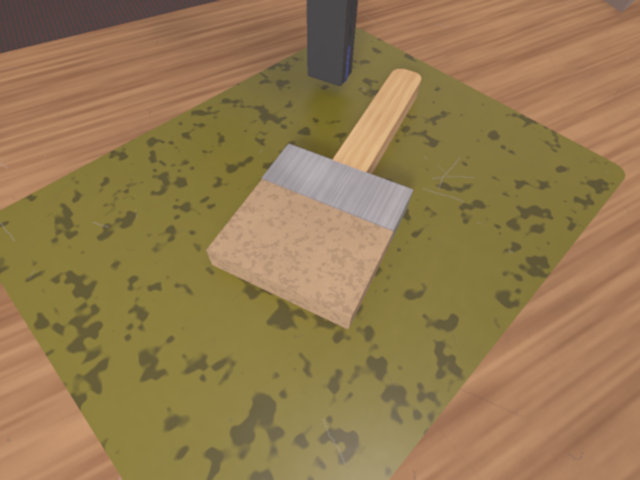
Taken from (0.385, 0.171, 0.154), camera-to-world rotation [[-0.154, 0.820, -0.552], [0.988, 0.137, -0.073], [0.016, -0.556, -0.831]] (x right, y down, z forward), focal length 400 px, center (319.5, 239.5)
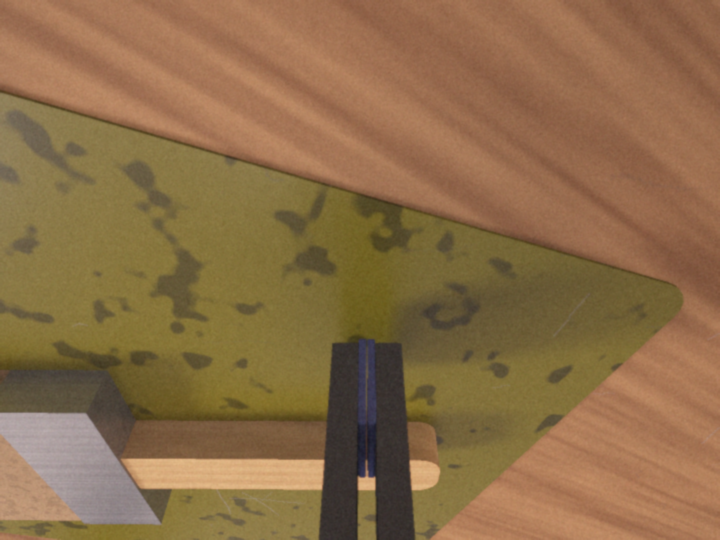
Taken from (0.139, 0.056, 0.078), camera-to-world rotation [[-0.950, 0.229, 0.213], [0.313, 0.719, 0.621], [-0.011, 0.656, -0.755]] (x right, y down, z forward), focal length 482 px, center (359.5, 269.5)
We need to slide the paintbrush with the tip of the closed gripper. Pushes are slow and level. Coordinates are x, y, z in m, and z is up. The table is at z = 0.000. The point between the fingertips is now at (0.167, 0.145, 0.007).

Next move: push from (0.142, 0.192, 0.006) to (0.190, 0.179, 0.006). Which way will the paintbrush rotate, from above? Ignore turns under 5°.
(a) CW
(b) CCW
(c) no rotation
c
